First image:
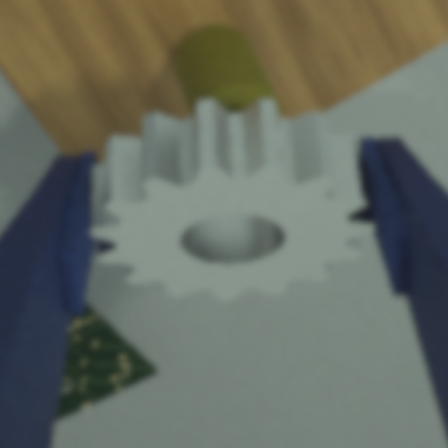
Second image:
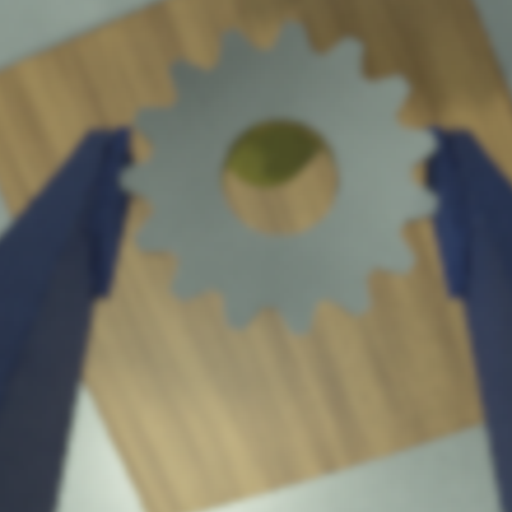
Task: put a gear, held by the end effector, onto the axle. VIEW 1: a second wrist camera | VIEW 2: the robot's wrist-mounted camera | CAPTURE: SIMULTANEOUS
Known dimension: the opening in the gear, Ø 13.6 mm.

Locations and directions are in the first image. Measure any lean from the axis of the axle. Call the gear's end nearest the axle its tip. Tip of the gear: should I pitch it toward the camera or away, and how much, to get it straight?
Away, 14.7°
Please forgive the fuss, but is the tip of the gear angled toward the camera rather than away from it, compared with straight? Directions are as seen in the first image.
Yes
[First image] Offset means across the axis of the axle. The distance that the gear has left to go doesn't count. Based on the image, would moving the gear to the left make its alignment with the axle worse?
Yes
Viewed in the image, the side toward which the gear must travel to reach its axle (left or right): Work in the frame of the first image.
Right
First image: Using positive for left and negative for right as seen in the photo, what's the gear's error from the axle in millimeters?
+4.5 mm
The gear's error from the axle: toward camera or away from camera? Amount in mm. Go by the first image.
Toward camera, 3.9 mm.
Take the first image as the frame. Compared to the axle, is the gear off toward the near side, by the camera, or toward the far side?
Toward the near side, 3.9 mm.
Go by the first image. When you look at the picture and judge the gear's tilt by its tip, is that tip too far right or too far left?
The tip is too far right.
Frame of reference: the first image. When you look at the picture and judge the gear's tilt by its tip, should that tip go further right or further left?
The tip should go further left.
